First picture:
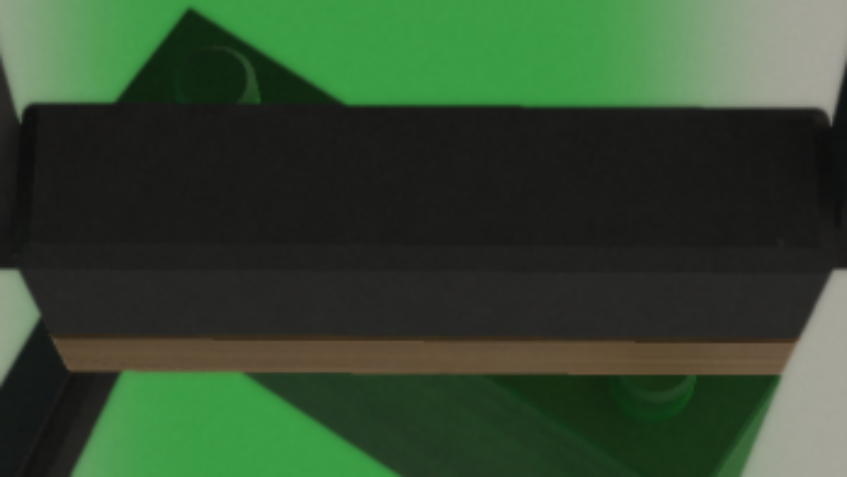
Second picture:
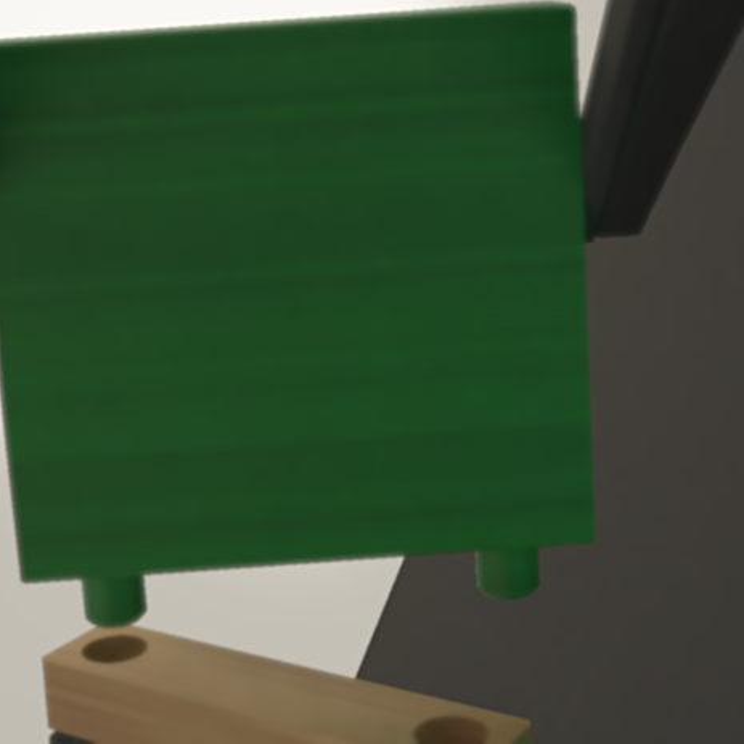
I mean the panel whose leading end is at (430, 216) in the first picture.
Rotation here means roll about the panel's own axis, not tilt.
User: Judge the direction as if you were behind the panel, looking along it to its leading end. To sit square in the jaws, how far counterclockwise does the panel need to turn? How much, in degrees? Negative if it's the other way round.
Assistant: 0

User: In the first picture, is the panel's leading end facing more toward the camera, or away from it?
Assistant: Toward
